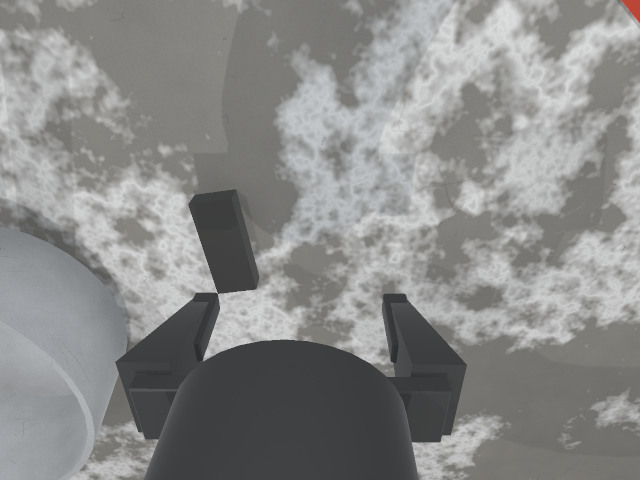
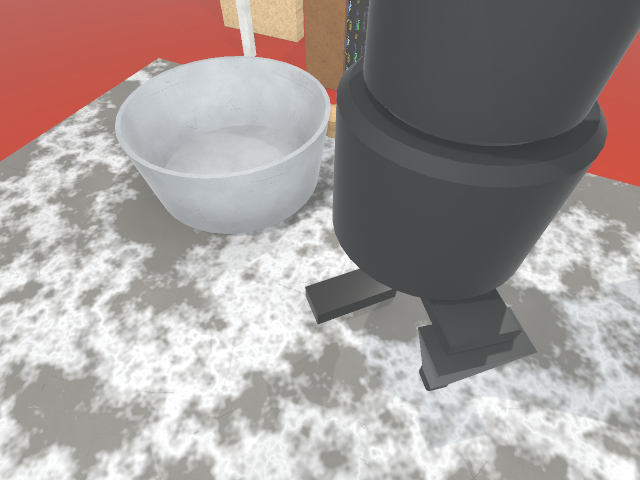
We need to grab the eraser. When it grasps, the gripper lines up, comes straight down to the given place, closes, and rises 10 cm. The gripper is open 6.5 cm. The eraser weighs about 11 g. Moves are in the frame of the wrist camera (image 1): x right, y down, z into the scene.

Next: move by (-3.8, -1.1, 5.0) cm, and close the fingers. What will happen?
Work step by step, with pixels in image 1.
Open fingertips: (167, 266) and (293, 266)
Their height above the table: 1.7 cm
Way in: clear.
Between the pads: nothing. They close 0.5 cm short of it.
Answer: The fingers miss it, and close on air.

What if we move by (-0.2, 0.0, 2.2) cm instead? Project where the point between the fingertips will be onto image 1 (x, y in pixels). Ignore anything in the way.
(298, 294)

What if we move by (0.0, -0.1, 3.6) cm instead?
(304, 289)

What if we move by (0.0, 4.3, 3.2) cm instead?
(303, 383)
